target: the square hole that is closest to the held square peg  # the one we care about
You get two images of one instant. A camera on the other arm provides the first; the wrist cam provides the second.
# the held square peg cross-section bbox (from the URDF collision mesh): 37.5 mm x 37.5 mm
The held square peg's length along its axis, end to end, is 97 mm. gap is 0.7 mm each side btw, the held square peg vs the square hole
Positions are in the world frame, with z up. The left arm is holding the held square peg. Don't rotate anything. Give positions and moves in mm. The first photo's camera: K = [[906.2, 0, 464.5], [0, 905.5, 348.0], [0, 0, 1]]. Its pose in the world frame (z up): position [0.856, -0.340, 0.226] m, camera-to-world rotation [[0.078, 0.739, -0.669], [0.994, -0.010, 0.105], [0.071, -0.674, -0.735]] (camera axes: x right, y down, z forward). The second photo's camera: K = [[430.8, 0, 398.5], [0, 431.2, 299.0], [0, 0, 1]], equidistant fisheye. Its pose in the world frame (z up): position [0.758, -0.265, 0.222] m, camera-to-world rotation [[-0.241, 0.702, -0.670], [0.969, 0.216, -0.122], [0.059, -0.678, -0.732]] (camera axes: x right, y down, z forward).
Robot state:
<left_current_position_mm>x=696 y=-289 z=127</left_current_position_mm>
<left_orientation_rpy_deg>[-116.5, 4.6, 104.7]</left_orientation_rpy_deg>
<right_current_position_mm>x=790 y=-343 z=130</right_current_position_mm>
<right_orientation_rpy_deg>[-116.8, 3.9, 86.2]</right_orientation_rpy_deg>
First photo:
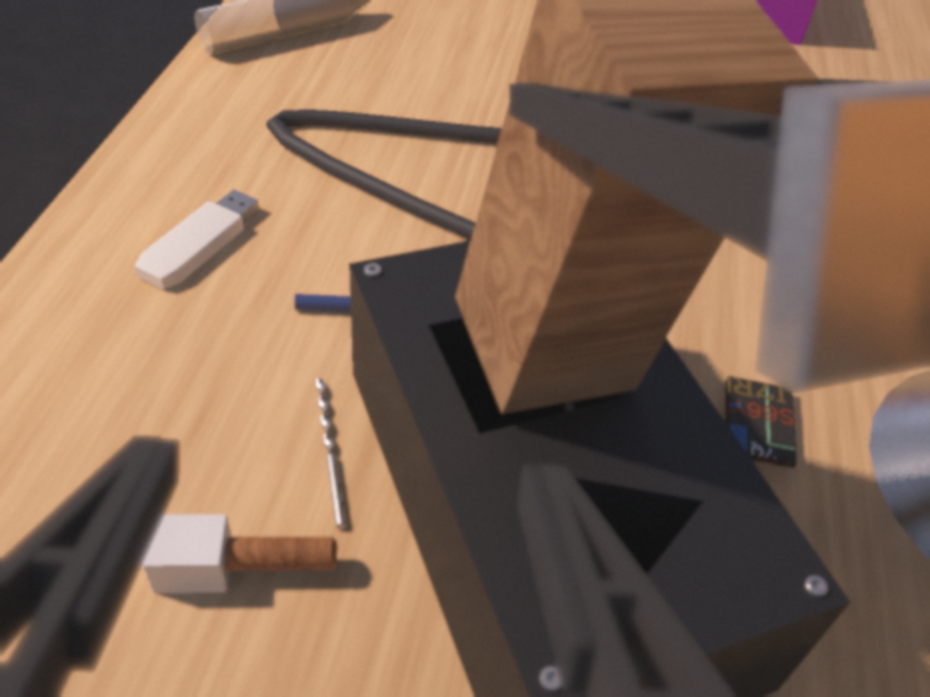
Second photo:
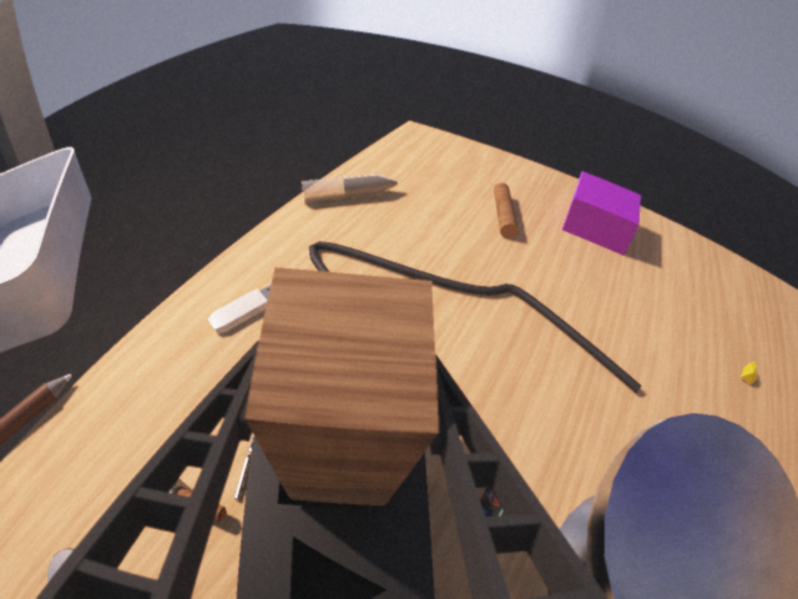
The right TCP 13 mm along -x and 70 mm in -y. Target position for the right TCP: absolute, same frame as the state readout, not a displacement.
x=777 y=-413 z=130
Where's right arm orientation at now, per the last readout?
[-116.8, 3.9, 86.2]
